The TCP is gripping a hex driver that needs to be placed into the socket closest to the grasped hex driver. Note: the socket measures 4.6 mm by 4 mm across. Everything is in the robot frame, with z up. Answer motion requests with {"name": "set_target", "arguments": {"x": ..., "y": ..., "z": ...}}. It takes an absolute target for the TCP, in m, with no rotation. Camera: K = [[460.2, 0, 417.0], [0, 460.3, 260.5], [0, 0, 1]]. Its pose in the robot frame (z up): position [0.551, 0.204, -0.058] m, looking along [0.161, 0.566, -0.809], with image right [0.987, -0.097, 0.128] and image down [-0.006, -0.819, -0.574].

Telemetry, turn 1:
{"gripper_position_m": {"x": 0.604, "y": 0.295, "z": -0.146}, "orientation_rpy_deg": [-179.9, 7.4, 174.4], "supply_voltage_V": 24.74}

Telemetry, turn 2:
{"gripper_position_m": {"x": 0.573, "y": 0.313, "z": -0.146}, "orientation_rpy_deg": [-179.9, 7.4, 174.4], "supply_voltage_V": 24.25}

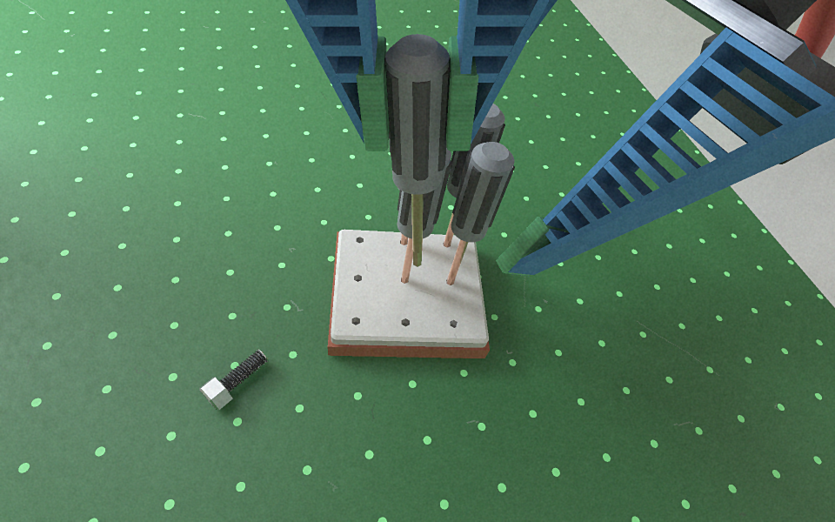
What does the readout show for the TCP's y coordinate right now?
0.313 m
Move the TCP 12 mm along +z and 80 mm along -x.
{"name": "set_target", "arguments": {"x": 0.493, "y": 0.313, "z": -0.134}}
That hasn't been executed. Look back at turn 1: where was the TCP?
{"x": 0.604, "y": 0.295, "z": -0.146}
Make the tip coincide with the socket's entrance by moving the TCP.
{"name": "set_target", "arguments": {"x": 0.573, "y": 0.309, "z": -0.191}}
